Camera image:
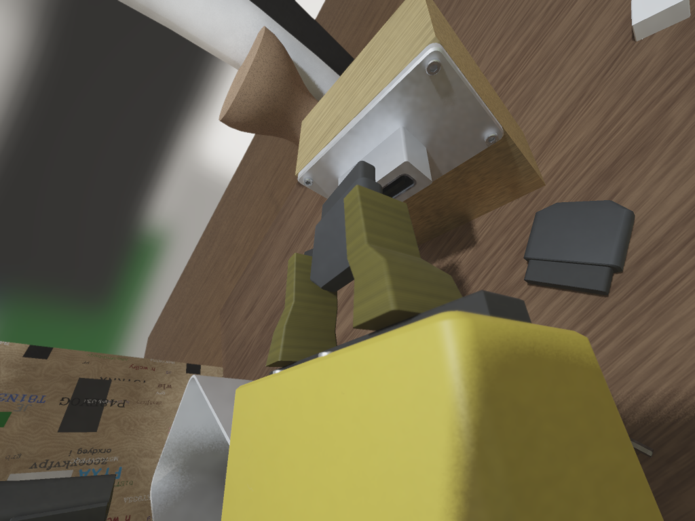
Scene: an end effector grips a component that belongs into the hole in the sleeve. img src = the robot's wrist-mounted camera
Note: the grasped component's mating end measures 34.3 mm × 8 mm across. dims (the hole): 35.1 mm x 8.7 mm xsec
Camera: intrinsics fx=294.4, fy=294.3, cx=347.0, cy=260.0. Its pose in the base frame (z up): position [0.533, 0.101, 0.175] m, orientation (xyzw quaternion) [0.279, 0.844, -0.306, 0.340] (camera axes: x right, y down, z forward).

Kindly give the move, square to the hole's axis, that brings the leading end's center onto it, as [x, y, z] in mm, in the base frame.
[-1.3, 0.6, -21.9]

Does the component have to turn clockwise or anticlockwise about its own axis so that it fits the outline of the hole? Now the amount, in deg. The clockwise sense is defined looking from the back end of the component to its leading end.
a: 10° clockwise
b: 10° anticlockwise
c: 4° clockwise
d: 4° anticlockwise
a

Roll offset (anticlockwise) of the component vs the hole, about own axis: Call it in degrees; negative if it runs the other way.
10

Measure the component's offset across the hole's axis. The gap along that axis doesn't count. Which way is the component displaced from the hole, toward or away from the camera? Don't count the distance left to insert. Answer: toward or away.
toward

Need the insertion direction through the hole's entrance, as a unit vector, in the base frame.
[-0.40, -0.92, 0.00]

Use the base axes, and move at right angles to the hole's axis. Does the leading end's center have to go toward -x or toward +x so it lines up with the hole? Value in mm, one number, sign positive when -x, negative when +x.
1.3

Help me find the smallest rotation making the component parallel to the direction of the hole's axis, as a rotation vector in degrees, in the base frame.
[-1, 1, 1]

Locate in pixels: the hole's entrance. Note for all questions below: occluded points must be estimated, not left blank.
(381, 197)

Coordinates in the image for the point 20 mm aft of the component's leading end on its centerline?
(345, 224)

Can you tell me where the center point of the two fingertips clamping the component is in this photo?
(339, 236)

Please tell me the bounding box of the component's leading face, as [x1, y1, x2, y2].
[321, 158, 377, 212]

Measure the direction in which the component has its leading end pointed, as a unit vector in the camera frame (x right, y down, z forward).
[0.03, -0.87, 0.50]

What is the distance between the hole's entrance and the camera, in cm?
15.0 cm

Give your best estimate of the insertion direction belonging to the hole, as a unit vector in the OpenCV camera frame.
[0.01, -0.87, 0.49]

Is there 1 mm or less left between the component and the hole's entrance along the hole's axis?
no

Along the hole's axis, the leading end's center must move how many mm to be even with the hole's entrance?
6.6 mm

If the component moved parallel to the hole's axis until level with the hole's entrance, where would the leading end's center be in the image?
(346, 177)

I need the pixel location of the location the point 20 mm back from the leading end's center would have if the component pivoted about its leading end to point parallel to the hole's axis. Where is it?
(346, 225)
